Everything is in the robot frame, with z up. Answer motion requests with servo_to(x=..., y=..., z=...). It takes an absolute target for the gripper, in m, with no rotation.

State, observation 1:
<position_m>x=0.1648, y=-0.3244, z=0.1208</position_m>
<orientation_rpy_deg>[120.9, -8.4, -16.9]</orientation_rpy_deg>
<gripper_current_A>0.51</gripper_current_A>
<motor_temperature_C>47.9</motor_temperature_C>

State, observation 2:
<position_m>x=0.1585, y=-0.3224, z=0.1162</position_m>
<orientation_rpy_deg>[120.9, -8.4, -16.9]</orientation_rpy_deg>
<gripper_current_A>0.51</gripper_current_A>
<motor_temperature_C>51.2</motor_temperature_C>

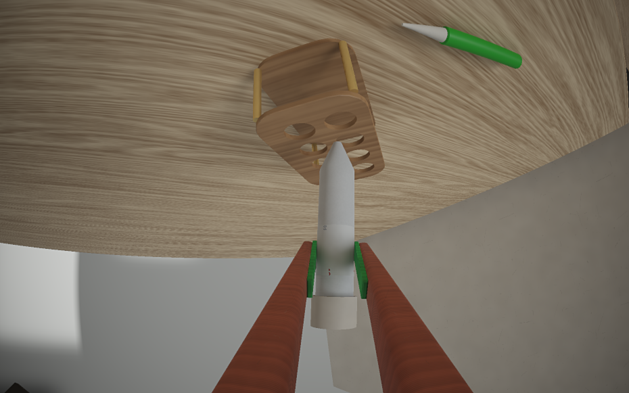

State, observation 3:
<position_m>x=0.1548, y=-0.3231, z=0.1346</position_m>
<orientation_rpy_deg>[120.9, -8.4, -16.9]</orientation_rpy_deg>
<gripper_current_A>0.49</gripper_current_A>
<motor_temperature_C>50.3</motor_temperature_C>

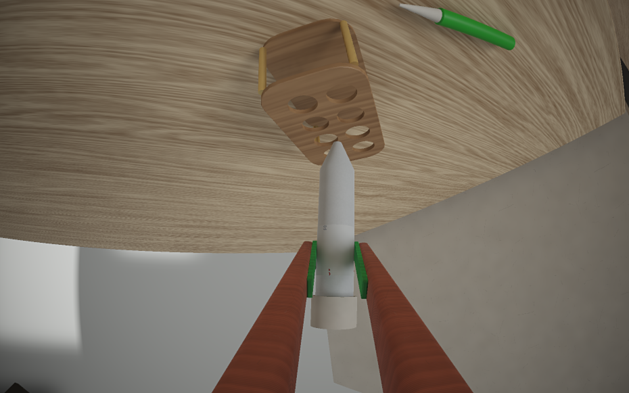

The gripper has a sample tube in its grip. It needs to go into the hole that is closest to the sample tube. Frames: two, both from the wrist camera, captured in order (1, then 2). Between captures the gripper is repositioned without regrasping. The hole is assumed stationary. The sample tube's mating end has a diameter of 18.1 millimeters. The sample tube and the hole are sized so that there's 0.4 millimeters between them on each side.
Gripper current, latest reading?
0.49 A
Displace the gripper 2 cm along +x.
servo_to(x=0.1748, y=-0.3231, z=0.1346)
